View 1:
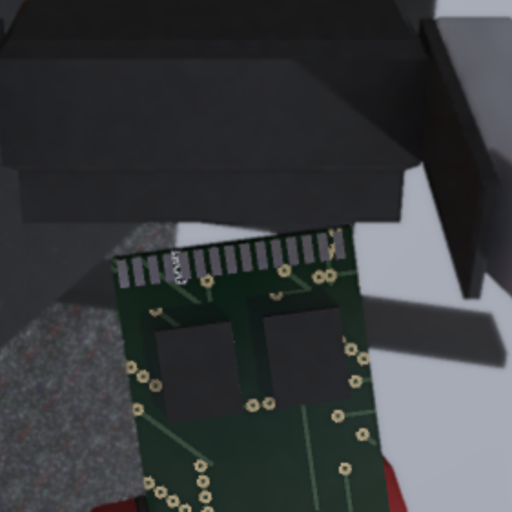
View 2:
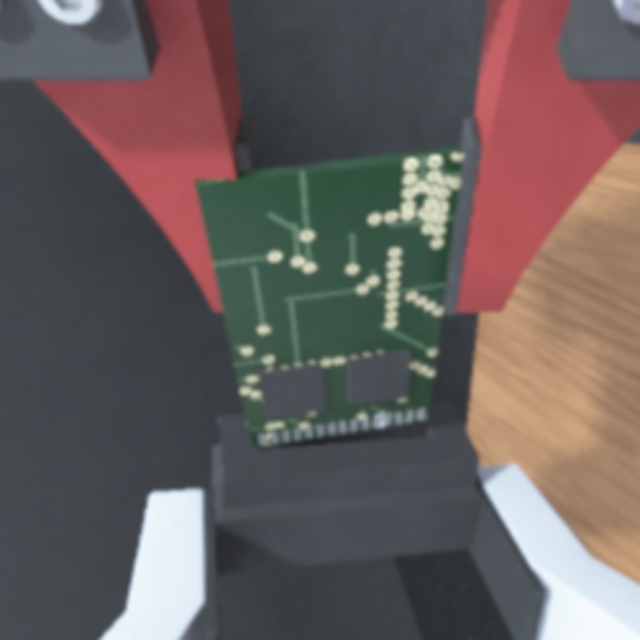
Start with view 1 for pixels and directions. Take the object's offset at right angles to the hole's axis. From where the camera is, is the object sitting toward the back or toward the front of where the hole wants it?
front
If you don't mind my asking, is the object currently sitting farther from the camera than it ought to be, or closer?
closer
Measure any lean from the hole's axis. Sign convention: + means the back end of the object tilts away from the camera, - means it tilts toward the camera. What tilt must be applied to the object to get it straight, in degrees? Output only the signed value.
+18.0
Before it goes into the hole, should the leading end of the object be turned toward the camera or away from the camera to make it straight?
toward
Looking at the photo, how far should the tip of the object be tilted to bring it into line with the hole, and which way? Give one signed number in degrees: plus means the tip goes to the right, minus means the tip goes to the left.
8.2°
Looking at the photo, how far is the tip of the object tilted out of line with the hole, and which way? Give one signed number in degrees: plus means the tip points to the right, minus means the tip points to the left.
-8.2°
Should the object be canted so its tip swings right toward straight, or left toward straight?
Right
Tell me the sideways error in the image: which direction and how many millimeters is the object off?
Right, 2.5 mm
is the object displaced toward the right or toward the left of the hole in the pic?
toward the right
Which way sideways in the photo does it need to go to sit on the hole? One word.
left
